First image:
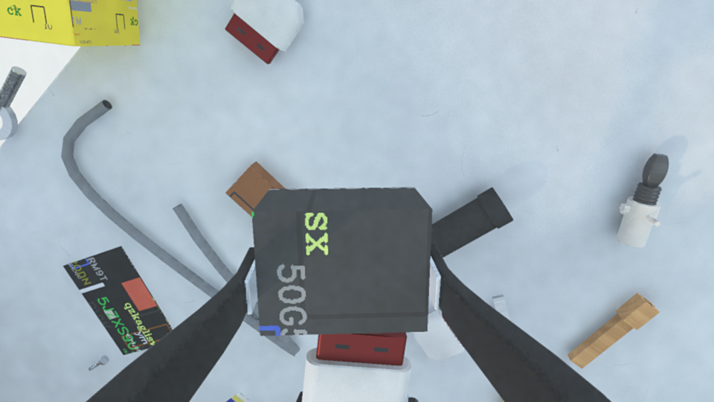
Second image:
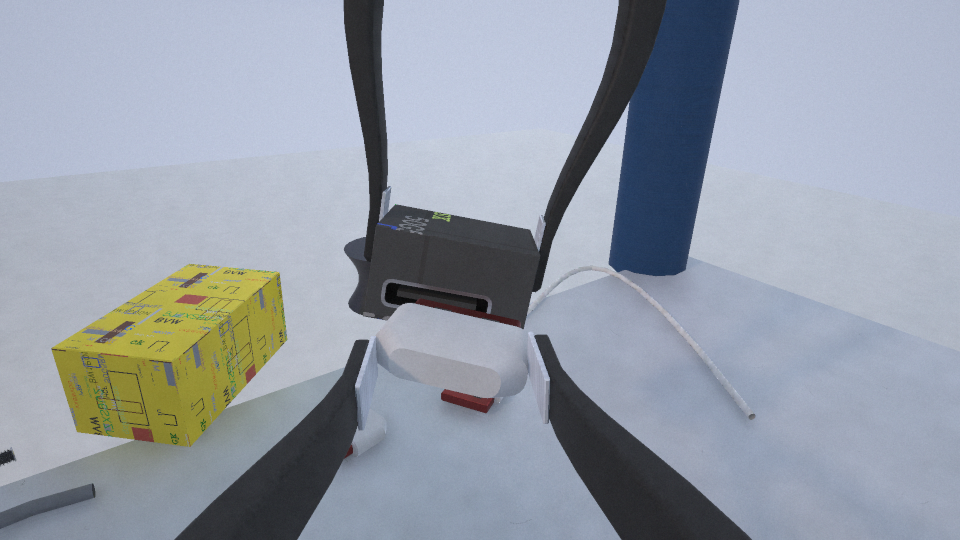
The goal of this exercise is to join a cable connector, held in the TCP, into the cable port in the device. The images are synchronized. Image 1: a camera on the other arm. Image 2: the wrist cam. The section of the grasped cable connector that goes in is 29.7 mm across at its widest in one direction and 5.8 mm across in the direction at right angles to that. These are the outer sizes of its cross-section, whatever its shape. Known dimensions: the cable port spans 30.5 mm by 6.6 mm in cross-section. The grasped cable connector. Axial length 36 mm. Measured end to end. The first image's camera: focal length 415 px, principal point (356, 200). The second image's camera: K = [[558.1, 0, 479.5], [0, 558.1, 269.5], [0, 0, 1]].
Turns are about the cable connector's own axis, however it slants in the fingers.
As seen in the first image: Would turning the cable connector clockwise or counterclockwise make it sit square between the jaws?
Clockwise
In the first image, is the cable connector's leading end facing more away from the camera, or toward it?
Toward
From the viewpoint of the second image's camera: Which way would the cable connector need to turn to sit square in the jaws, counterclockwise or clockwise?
Counterclockwise
